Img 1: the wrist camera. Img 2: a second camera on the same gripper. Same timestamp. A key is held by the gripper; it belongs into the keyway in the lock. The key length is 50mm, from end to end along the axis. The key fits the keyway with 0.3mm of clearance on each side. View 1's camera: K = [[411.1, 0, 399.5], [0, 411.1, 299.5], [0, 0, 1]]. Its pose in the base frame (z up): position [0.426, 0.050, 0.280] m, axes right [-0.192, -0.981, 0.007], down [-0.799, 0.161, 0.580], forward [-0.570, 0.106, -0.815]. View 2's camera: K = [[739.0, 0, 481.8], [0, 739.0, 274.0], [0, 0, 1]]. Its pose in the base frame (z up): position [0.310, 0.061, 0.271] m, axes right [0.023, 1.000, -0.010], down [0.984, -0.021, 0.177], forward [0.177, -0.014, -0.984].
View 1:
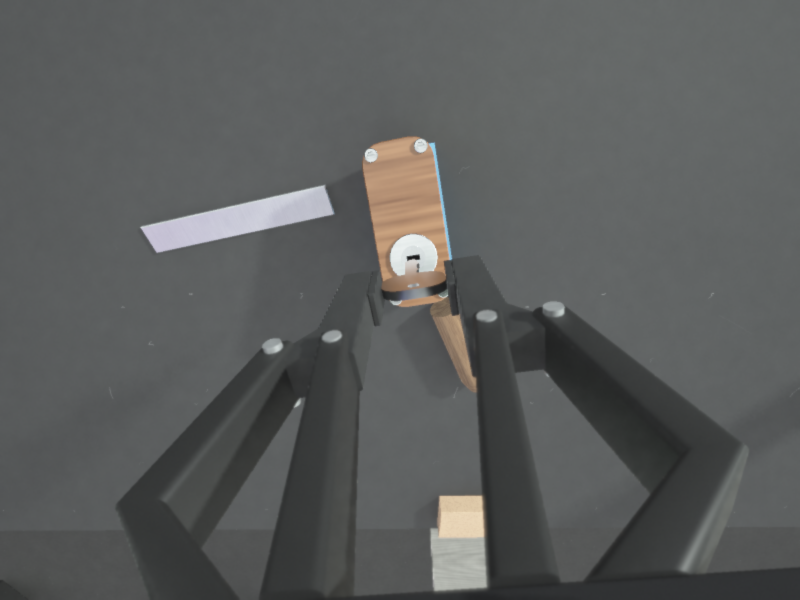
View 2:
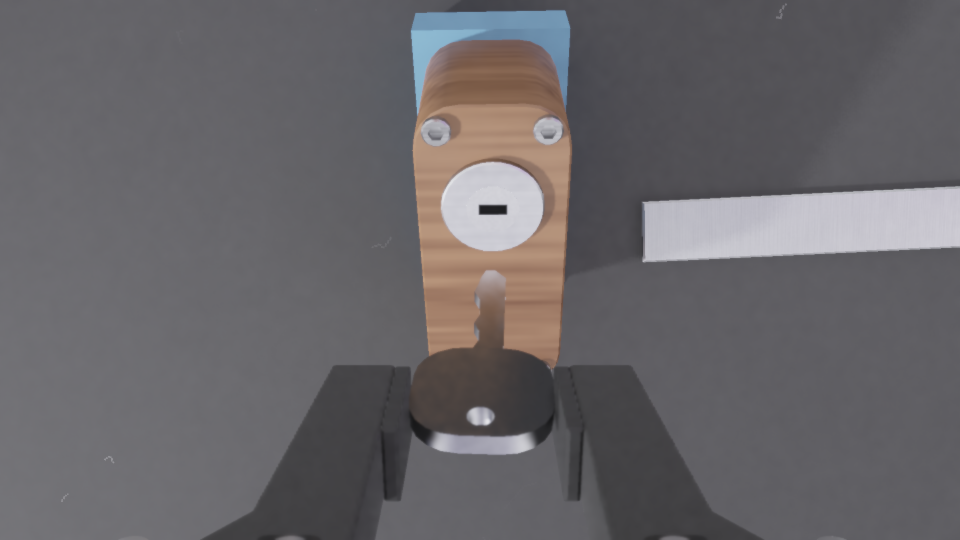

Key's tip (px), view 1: (412, 262)
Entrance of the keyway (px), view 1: (413, 257)
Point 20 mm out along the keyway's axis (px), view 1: (411, 261)
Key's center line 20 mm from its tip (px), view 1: (413, 272)
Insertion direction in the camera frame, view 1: [0.07, -0.17, 0.98]
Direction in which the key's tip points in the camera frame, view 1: [0.01, -0.29, 0.96]
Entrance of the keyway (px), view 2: (492, 209)
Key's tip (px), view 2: (490, 275)
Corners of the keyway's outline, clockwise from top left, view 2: (478, 204), (507, 204), (507, 214), (478, 215)
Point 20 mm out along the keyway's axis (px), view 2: (493, 259)
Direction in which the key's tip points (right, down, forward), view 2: [0.04, -0.48, 0.88]
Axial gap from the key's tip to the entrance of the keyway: 26 mm
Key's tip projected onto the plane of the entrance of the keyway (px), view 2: (490, 209)
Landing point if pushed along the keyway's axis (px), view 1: (414, 257)

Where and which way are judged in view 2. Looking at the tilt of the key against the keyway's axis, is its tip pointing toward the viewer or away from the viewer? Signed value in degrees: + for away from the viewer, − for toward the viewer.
7

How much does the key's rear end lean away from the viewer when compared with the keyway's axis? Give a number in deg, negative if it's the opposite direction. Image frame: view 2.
-7
